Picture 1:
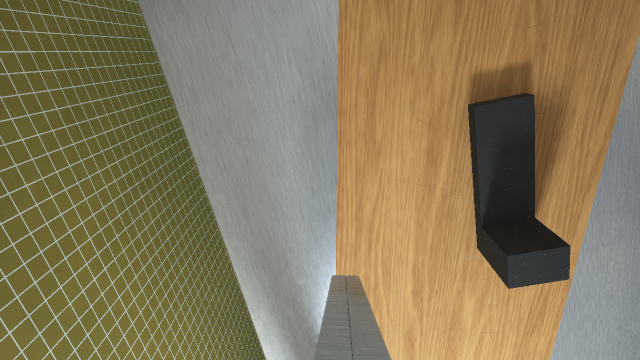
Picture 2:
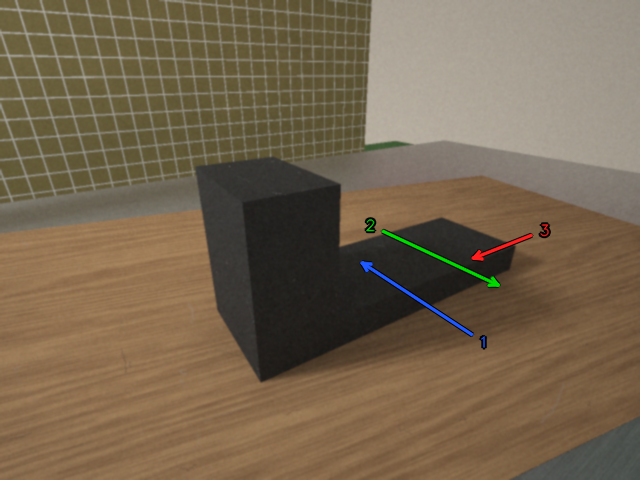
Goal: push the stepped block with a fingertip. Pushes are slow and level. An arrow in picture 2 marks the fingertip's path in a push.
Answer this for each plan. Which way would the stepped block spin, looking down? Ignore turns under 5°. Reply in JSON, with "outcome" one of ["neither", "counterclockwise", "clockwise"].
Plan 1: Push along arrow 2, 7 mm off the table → {"outcome": "clockwise"}
